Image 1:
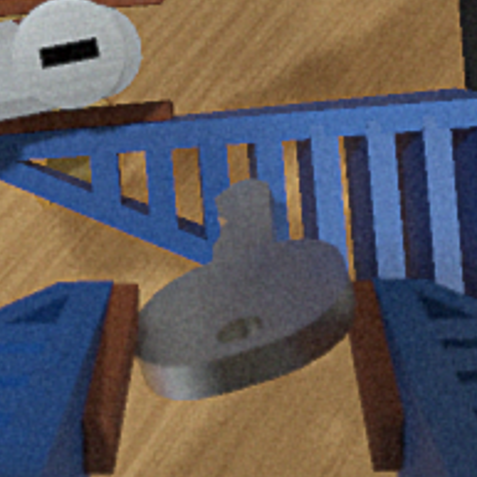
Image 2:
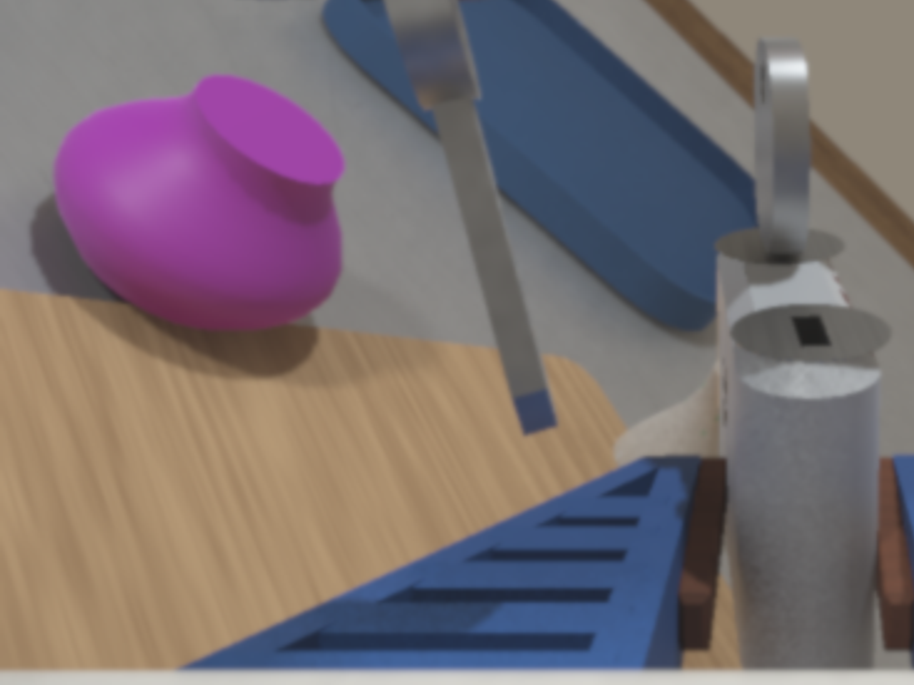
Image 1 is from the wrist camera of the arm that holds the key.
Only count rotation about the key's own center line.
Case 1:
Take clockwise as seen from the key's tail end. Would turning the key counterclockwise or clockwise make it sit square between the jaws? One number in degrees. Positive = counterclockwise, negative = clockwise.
-18

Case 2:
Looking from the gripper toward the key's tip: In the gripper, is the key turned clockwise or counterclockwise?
Counterclockwise
